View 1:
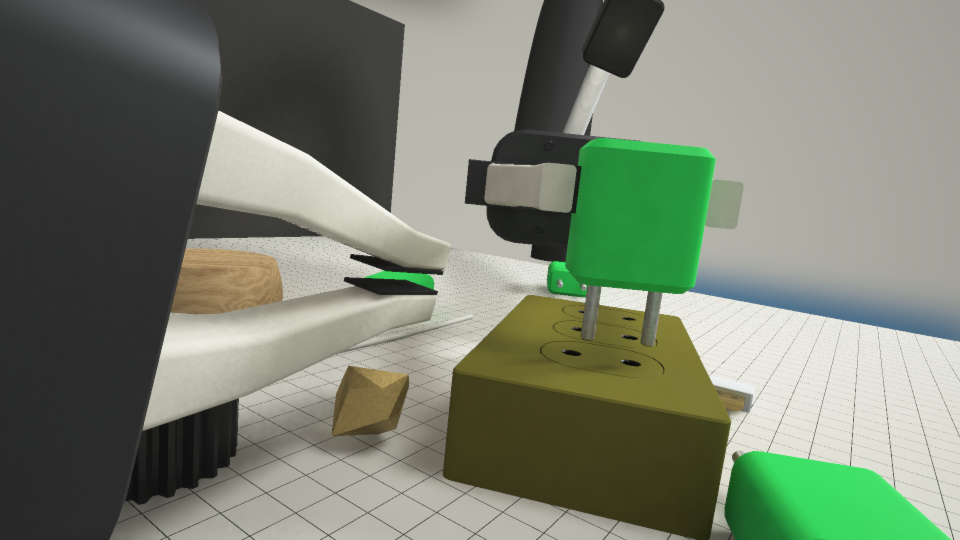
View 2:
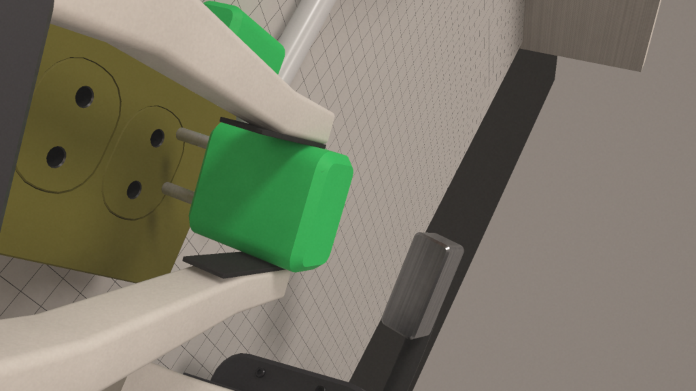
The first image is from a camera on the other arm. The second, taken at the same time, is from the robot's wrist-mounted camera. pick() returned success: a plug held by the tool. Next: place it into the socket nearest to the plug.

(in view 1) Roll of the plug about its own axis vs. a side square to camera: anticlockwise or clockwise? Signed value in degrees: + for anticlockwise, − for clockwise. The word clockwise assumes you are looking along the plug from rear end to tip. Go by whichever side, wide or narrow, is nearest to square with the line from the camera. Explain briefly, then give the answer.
Across its tip, its midline runs from (580, 338) to (653, 345)
Square to the camera, that would run from (580, 335) to (655, 348)
So it's rolled about 15° anticlockwise
Answer: 15
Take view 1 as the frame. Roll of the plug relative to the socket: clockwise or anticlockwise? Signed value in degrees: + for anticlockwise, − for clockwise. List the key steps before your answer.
Across its tip, its midline runs from (580, 338) to (653, 345)
Matched to the socket, that would run from (580, 336) to (655, 348)
So it's rolled about 14° anticlockwise
Answer: 14
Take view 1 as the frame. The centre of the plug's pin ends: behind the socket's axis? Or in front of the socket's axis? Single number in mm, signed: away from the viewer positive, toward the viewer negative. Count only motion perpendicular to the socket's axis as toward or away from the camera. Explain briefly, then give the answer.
View 1: tip at (617, 342), socket at (600, 357)
View 2: tip at (172, 160), socket at (145, 163)
Let g be the gap along the axis, d the offset away from view 1's camera, and s the offset to the right in view 1
s ≈ 4.3 mm
In view 1 it looks 5.7 mm out along the axis: 0.96 g + 0.28 d = 5.7
In view 2 it looks 7.5 mm out along the axis: 0.75 g - 0.66 d + 0.06 s = 7.5
Solving: g = 6.9 mm, d = -3.2 mm
Answer: -3.2
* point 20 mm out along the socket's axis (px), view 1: (609, 298)
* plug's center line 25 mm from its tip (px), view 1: (628, 264)
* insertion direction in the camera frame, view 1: [-0.10, 0.98, 0.16]
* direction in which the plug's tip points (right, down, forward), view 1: [-0.10, 0.98, 0.17]
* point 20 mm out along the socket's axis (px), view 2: (191, 180)
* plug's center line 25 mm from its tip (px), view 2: (231, 181)
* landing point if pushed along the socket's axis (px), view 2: (156, 155)
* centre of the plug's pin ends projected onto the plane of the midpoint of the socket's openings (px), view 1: (614, 362)
